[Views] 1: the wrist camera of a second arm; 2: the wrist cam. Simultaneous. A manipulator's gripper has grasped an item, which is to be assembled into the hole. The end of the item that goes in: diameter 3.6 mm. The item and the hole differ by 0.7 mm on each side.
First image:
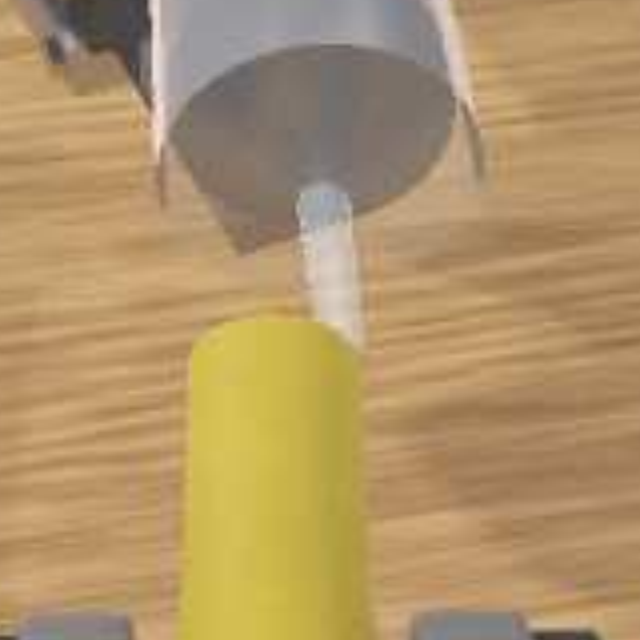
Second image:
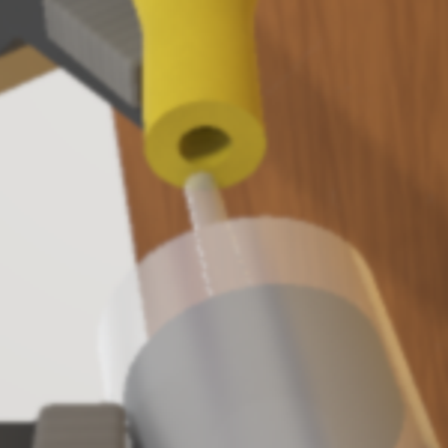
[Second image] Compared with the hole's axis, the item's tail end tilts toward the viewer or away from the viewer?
Toward

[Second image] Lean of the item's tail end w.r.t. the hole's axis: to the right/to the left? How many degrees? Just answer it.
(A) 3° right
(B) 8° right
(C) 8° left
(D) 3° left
B

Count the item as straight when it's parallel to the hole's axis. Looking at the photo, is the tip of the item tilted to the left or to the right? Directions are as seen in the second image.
To the left.

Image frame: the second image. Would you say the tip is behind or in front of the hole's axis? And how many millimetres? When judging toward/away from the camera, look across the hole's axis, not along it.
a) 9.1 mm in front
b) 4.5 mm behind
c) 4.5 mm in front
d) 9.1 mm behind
b

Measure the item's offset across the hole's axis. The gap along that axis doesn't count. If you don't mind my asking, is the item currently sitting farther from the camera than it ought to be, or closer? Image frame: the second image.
farther
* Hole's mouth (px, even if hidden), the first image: (274, 366)
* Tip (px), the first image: (343, 359)
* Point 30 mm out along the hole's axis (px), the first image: (272, 41)
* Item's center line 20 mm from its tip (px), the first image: (317, 159)
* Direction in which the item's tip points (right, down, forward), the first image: [-0.01, 0.63, -0.78]
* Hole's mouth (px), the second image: (205, 146)
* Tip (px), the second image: (200, 184)
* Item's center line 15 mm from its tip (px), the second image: (231, 296)
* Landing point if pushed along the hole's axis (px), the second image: (200, 181)
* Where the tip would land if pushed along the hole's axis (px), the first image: (343, 364)

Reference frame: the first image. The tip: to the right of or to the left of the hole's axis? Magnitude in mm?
Right, 4.5 mm
